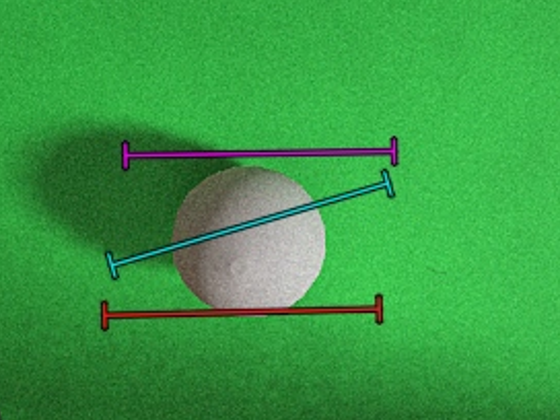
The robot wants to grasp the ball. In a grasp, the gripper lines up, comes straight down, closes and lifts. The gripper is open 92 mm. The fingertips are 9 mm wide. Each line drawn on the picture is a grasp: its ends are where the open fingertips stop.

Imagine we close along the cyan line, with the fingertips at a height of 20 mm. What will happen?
It's held firmly, and lifts cleanly.
